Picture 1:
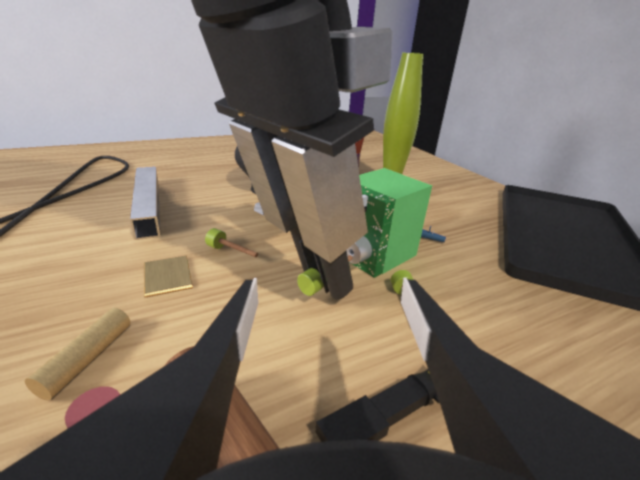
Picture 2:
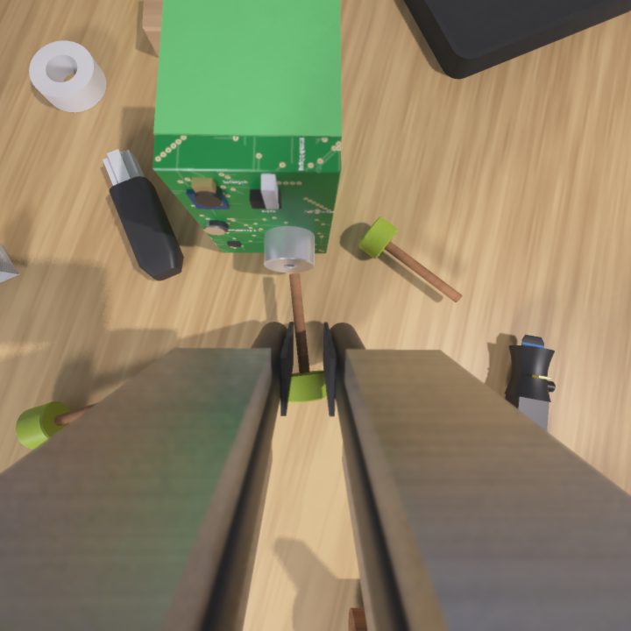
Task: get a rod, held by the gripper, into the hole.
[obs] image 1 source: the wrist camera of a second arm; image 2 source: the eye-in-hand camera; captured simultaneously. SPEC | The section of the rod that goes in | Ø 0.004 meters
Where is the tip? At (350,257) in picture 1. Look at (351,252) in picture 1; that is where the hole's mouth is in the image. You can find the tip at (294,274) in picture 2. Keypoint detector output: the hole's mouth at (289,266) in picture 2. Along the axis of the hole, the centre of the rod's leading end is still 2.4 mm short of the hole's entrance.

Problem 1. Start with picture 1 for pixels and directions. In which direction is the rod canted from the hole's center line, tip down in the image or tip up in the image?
Up
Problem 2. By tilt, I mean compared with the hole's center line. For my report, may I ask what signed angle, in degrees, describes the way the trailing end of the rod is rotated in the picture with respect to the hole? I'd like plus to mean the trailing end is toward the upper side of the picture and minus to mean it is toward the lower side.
-4°
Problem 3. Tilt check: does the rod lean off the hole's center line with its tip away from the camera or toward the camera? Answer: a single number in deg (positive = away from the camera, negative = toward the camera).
4
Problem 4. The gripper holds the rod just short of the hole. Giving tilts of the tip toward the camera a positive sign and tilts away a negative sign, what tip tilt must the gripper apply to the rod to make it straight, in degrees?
+4°
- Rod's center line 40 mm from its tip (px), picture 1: (312,280)
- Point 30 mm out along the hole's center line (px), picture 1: (320,266)
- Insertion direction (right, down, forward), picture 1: [0.75, -0.29, 0.59]
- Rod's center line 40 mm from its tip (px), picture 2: (305,379)
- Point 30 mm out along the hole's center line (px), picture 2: (288,346)
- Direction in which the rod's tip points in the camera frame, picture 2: [-0.11, -0.99, 0.12]
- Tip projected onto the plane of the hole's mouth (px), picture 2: (294,268)
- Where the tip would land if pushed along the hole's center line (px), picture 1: (352,256)
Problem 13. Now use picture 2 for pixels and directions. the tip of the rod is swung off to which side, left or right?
left
